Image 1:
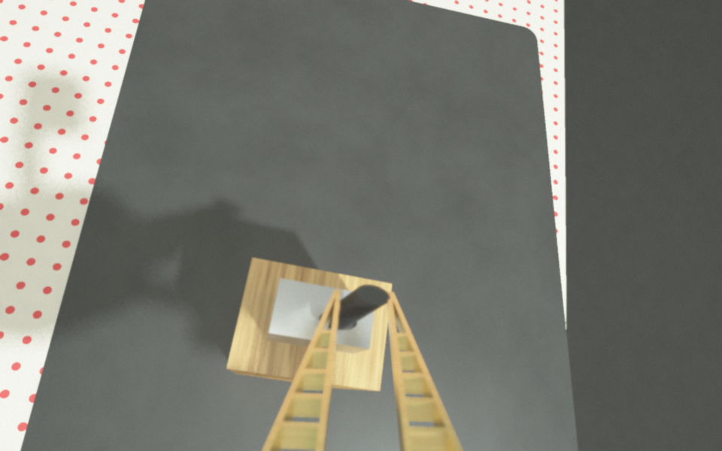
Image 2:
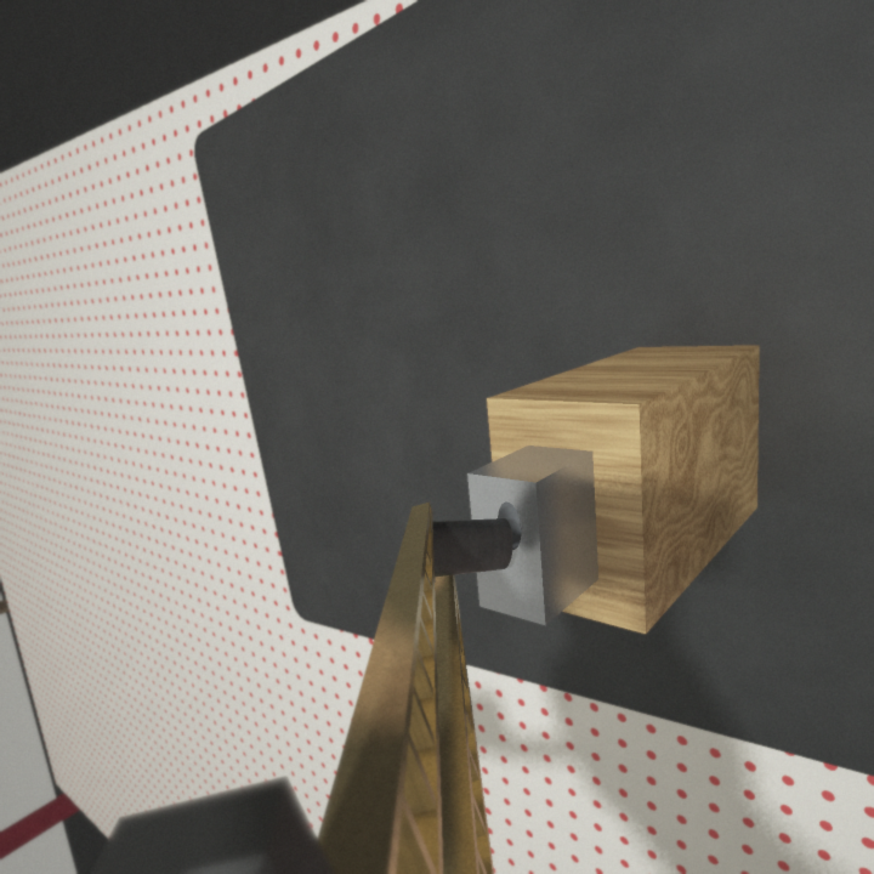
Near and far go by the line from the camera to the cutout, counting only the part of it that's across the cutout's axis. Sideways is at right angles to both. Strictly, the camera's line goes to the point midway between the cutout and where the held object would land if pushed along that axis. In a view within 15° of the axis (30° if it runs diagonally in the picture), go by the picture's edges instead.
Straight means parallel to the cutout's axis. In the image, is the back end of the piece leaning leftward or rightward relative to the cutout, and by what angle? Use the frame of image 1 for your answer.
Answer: Rightward, 16.5°
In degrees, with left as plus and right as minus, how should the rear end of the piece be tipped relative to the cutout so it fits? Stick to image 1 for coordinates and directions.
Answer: +16.5°
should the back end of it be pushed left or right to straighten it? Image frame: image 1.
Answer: left
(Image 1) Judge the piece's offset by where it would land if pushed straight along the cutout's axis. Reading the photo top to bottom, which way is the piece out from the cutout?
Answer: Toward the bottom
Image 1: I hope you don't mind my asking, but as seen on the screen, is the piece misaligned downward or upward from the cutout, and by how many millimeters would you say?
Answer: Downward, 1 mm
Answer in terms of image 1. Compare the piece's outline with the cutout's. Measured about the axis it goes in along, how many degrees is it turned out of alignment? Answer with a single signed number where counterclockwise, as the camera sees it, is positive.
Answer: +5.0 degrees
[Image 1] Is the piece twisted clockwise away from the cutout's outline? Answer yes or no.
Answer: No
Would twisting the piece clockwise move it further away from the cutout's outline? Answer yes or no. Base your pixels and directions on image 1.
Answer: No
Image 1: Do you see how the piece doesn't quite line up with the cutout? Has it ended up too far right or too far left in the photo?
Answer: It's ended up too far left.
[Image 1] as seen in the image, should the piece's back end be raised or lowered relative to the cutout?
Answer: it should be lowered.
